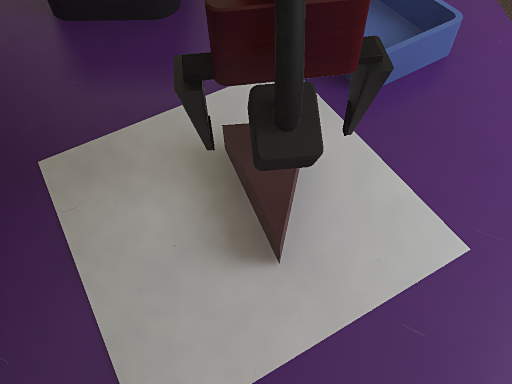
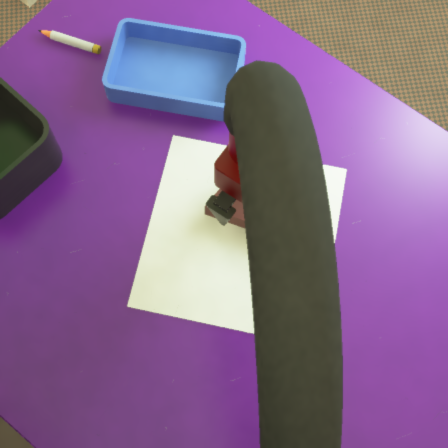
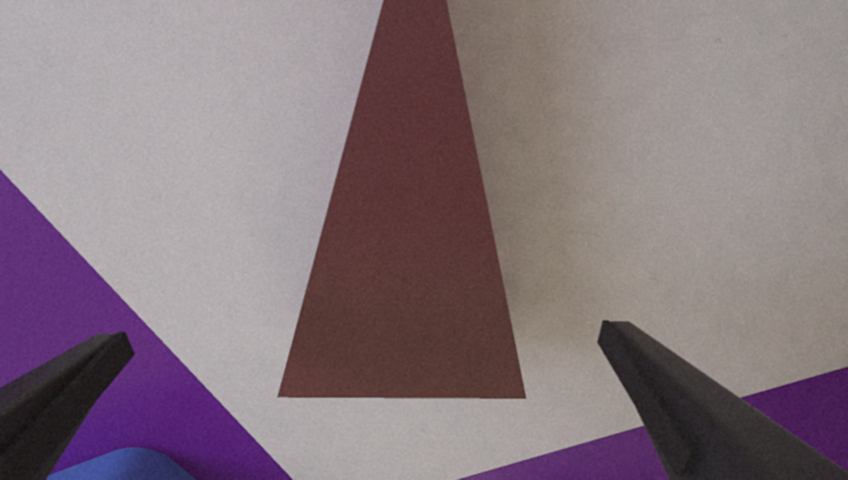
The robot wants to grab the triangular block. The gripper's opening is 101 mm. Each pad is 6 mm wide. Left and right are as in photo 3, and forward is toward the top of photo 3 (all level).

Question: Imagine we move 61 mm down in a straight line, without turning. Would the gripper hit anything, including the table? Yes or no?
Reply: Yes
